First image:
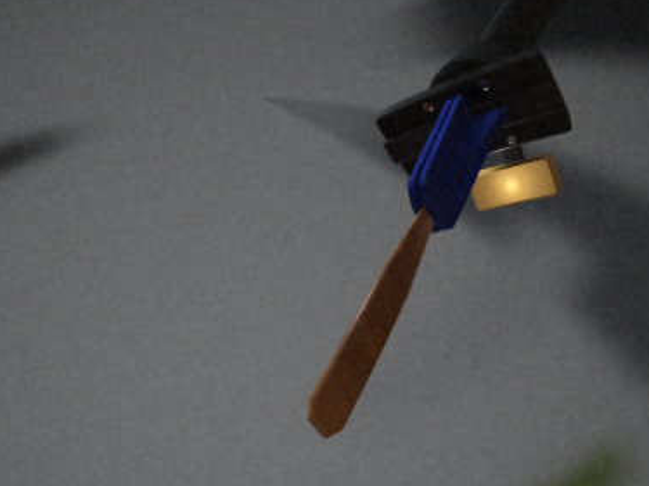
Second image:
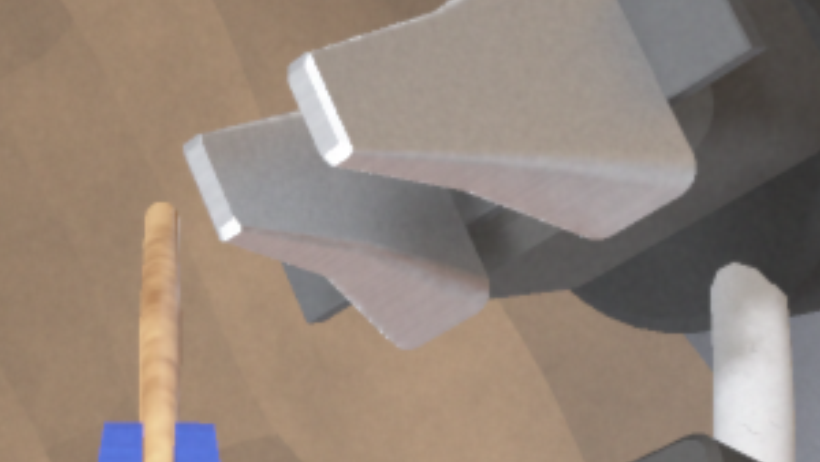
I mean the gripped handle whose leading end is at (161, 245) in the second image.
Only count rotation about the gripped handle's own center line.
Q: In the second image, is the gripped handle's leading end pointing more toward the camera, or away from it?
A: Away
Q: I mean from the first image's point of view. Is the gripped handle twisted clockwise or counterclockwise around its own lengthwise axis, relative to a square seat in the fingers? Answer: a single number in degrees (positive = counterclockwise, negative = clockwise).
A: 0
